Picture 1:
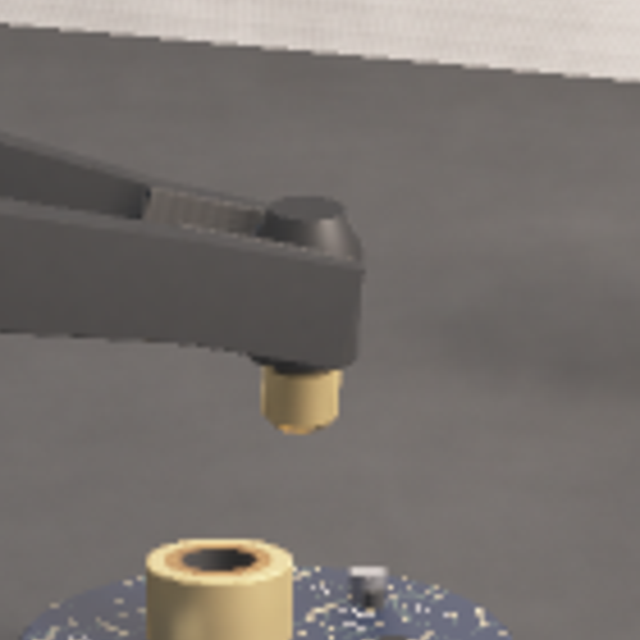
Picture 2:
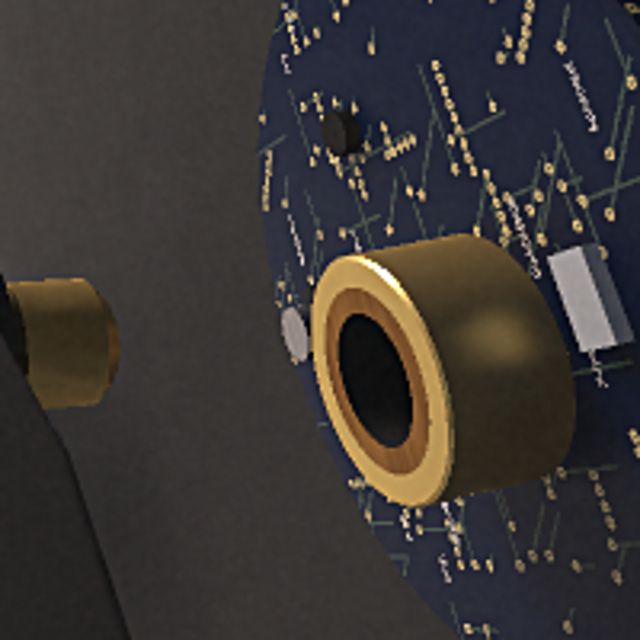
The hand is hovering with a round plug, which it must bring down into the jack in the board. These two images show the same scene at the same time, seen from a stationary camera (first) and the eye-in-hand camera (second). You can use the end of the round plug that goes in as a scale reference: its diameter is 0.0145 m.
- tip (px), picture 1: [299, 422]
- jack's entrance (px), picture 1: [218, 559]
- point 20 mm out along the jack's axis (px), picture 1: [217, 457]
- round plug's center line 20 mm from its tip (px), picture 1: [303, 321]
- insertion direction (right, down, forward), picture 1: [0.00, 0.91, 0.41]
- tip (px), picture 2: [102, 340]
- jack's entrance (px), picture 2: [374, 380]
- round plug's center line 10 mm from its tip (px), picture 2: [22, 345]
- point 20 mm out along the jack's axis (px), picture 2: [210, 415]
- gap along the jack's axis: 26.4 mm
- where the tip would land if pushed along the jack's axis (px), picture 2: [304, 299]
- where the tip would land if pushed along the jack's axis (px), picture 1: [298, 558]
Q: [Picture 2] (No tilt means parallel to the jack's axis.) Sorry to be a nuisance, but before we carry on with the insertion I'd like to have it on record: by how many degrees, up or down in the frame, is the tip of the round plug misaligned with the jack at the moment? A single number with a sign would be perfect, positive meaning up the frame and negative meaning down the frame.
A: -6°
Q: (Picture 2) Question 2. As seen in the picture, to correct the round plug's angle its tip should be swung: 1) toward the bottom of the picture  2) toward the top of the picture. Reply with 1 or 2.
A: 2
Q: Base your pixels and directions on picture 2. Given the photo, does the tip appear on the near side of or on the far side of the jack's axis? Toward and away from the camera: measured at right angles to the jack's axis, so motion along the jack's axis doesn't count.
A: far side
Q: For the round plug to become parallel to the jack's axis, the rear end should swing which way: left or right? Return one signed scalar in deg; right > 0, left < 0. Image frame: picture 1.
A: -2
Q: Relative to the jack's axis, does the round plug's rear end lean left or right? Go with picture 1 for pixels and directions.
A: right
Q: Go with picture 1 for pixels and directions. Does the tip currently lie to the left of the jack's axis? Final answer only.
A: no
